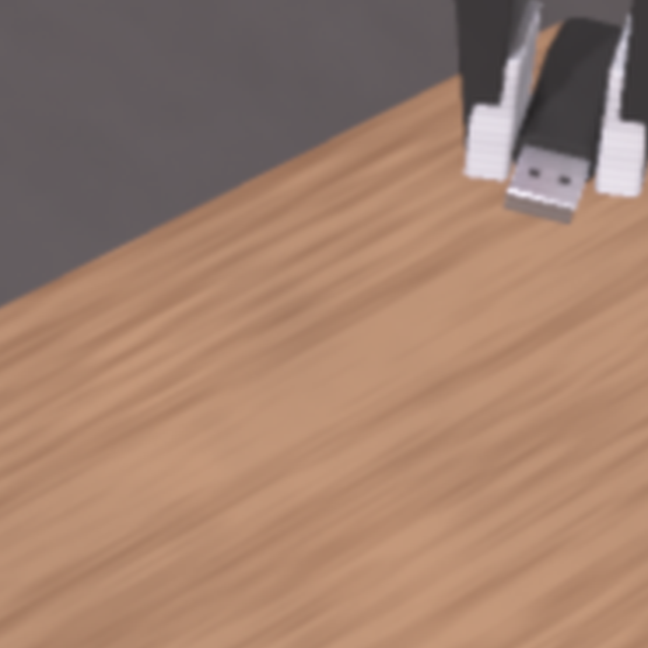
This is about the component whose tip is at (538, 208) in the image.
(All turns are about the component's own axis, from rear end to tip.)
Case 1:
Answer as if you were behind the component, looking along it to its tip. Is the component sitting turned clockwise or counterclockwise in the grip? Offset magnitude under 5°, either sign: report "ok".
Counterclockwise
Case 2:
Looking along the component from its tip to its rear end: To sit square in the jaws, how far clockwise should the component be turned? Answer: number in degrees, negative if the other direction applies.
-9
